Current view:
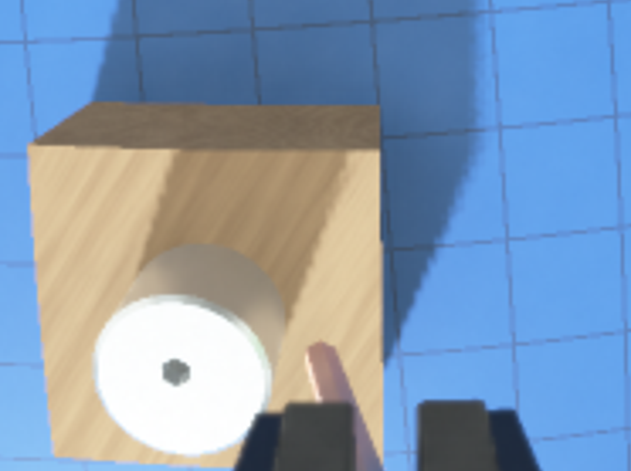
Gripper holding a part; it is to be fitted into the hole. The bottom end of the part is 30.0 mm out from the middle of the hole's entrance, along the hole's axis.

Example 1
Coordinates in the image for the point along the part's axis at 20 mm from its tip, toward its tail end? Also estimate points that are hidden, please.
(334, 398)

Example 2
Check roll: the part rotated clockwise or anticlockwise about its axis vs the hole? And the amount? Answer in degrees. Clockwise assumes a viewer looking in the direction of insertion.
Unclear from this view: somewhere between 23° clockwise and 10° anticlockwise. I'd look again from closer, or from another side.

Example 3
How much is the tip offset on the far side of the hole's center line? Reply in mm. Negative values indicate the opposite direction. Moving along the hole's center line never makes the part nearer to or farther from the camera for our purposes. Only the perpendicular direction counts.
-24.6

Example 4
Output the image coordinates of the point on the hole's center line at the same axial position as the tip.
(144, 446)

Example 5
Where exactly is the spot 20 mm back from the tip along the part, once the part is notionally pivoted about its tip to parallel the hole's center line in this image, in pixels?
(313, 411)

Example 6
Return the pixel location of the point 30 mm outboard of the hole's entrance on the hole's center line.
(144, 446)

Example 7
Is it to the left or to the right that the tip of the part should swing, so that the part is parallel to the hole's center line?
right

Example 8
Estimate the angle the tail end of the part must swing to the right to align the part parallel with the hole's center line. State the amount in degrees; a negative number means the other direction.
-6

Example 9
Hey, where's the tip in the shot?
(320, 355)

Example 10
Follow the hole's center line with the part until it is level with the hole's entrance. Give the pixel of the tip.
(328, 290)

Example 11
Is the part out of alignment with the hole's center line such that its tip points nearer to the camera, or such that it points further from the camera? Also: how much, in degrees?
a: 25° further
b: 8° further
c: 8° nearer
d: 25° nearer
b

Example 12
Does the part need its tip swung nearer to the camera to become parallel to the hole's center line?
yes

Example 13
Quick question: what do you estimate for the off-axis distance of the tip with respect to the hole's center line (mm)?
33.0
